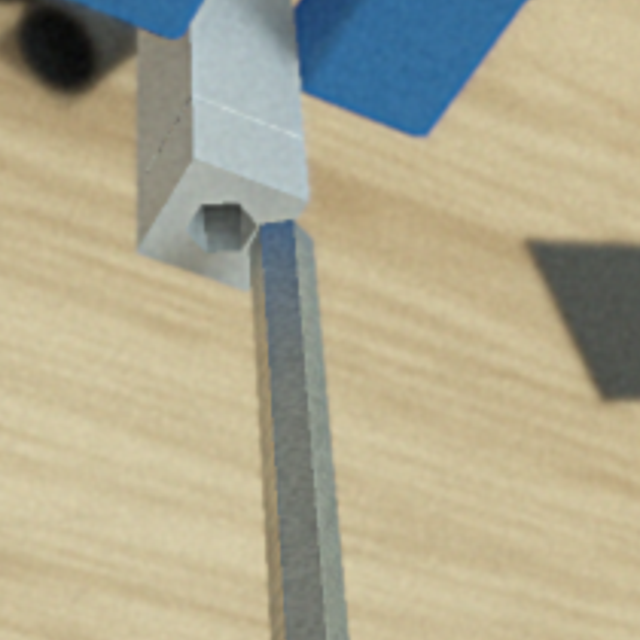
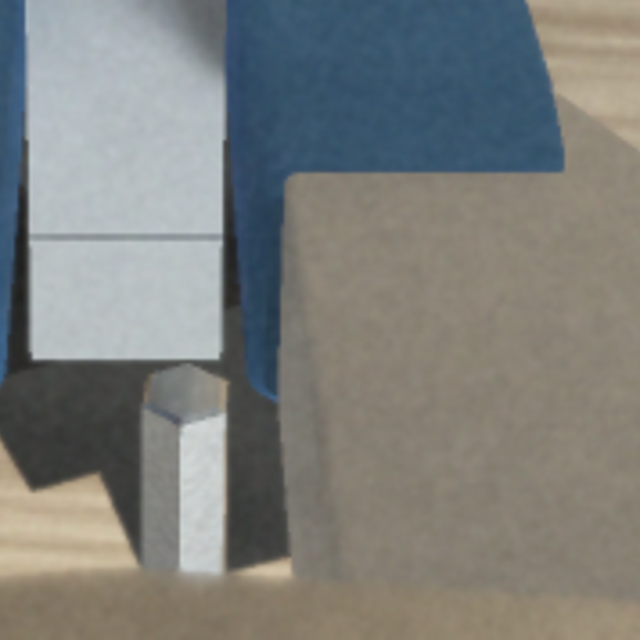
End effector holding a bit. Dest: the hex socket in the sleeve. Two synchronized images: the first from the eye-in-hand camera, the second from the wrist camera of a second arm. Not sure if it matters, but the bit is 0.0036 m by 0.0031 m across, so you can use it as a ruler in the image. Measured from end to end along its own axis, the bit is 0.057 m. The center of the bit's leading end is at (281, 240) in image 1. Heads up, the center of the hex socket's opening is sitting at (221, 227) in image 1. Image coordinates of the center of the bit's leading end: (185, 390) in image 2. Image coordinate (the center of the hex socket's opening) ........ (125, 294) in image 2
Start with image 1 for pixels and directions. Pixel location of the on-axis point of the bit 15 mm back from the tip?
(295, 443)
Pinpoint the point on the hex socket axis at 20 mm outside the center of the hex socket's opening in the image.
(232, 499)
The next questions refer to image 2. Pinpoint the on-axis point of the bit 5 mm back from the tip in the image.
(184, 494)
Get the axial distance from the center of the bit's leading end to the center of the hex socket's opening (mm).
2.5
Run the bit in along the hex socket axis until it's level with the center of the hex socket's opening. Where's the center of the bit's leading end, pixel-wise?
(185, 336)
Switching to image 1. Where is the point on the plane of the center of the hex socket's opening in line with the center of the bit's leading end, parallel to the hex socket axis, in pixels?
(279, 210)
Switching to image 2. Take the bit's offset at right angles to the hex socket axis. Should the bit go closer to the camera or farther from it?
Farther
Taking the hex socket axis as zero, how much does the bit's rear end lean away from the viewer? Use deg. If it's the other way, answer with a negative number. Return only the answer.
-0.1
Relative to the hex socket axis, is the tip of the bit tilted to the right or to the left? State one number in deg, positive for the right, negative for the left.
-0.1
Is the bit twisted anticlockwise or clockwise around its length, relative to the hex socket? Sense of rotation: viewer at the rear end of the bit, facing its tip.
anticlockwise
